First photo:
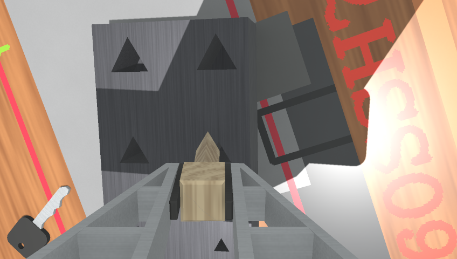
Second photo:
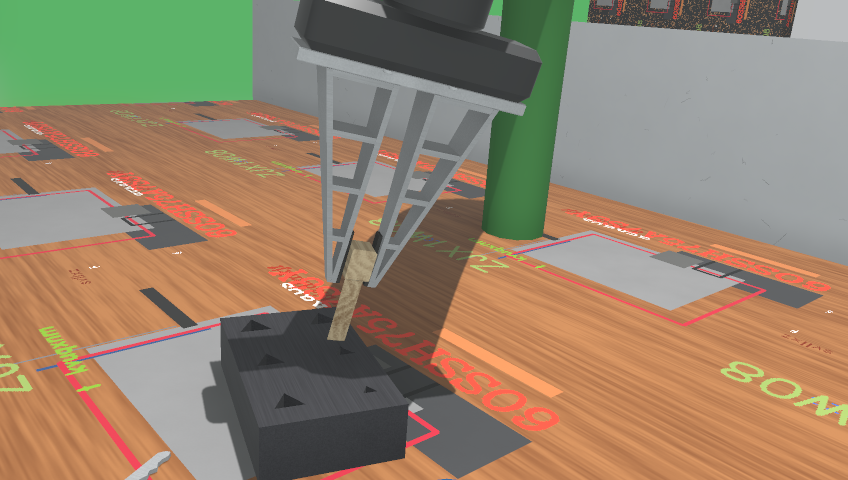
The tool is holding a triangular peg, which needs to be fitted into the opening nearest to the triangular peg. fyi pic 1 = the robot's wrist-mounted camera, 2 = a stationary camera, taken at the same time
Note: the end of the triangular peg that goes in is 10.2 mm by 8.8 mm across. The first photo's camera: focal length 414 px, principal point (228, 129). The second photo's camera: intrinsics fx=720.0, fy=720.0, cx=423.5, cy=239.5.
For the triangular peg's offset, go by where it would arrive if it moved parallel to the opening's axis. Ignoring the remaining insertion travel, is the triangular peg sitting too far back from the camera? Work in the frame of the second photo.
Yes.
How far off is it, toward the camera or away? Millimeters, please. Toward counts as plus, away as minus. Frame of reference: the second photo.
-4.9 mm
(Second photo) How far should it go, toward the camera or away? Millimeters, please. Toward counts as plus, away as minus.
+4.9 mm
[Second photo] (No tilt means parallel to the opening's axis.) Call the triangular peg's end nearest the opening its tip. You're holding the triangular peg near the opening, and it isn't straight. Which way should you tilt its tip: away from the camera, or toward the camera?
toward
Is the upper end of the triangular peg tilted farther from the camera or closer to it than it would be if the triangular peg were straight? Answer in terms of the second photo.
closer
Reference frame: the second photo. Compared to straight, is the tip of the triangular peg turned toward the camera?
No
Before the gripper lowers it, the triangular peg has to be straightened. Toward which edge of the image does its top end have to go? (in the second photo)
Left
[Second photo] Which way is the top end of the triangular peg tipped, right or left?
It's tipped right.
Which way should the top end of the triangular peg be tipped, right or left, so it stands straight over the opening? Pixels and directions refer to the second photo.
It should be tipped left.
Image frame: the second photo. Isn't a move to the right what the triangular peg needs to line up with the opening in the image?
Yes
